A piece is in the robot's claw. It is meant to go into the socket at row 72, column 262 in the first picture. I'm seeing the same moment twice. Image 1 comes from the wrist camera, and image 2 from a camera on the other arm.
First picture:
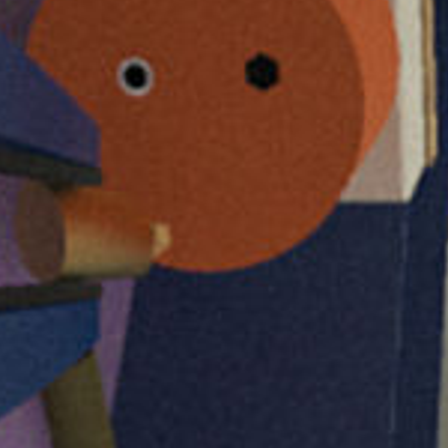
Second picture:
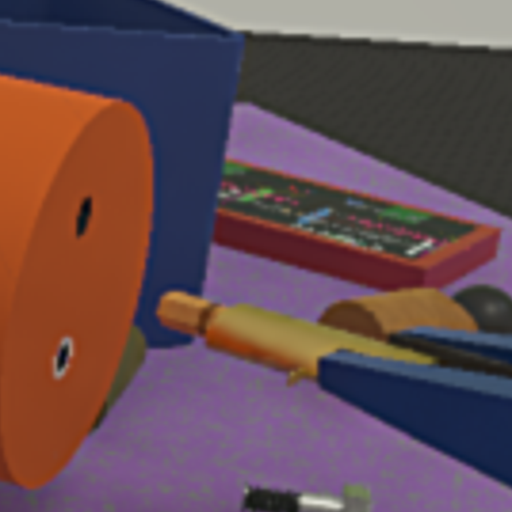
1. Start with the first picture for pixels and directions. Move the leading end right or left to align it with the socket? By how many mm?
right, 17.6 mm

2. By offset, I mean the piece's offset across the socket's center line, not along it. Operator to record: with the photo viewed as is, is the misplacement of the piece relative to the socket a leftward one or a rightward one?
Leftward

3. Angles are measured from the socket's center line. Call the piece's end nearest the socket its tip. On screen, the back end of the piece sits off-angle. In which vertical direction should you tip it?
Down

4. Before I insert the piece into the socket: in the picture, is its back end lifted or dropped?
Lifted

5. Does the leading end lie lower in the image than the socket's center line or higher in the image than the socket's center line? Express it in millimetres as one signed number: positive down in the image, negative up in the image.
28.8

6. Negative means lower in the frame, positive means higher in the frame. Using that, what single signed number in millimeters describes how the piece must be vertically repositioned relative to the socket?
+28.8 mm

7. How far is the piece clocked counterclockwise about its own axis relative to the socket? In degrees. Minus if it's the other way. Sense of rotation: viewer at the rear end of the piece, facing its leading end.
10

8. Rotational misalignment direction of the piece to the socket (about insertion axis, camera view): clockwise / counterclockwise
counterclockwise

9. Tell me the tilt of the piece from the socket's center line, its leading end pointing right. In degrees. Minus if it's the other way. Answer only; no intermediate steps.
-2

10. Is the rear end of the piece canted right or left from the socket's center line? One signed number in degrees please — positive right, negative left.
2

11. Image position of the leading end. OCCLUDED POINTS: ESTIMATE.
(155, 237)

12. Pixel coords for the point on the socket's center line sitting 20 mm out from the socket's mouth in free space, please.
(230, 96)

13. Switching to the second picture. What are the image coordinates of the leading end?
(167, 308)

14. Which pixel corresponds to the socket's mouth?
(83, 217)

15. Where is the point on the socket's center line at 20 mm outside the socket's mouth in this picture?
(206, 245)

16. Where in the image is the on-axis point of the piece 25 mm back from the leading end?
(289, 344)

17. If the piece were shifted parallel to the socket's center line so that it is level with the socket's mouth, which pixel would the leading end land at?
(124, 297)

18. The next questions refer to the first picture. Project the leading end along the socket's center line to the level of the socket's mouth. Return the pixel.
(169, 223)

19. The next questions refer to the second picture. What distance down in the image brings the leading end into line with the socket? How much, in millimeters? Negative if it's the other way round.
-11.2

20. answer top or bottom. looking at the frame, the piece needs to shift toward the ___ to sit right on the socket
top
